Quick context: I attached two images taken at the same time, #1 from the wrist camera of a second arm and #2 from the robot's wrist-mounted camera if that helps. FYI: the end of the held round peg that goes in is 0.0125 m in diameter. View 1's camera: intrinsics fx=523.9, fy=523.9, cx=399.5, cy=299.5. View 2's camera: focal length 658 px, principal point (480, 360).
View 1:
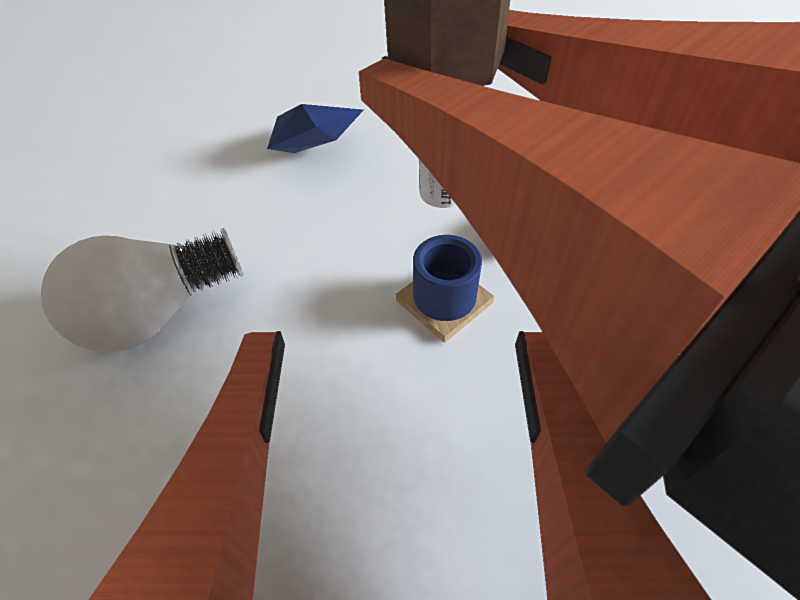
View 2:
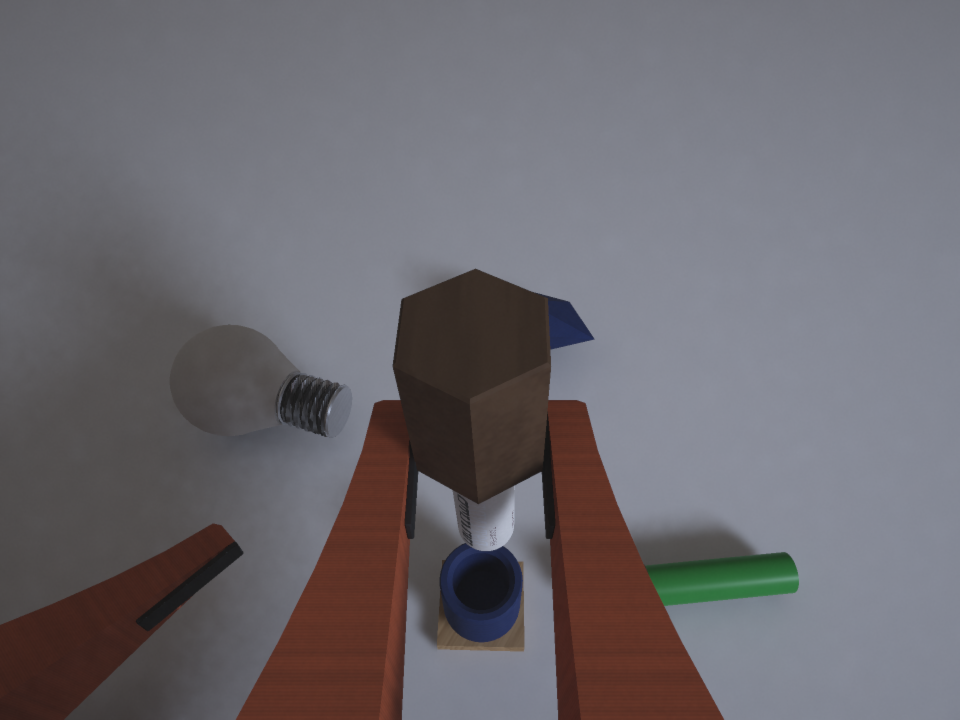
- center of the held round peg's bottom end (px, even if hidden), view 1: (442, 193)
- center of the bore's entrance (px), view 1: (447, 258)
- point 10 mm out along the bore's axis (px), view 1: (449, 235)
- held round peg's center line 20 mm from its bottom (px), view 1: (444, 131)
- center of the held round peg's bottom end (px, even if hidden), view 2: (486, 525)
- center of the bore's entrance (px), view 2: (481, 579)
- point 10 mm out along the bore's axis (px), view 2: (480, 564)
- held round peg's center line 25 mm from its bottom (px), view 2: (482, 472)
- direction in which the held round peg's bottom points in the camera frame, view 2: [0.04, 0.61, 0.79]
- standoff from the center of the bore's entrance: 22 mm
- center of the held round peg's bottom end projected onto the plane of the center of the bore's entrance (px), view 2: (486, 561)
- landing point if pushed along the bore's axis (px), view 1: (439, 248)

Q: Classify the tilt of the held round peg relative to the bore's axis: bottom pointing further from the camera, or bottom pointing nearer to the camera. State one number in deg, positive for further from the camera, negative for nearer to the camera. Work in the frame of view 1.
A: 1

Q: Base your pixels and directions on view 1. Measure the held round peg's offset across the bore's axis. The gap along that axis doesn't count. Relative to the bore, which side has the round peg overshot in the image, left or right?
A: Left

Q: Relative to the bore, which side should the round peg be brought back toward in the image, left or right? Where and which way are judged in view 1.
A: Right

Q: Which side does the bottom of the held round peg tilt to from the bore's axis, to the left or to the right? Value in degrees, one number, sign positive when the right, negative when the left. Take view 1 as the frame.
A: 1

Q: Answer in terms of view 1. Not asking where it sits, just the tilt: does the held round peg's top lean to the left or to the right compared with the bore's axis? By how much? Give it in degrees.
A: 1° left

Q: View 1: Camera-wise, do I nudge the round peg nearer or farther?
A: nearer

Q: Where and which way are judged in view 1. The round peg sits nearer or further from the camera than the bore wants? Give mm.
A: Further, 4 mm.
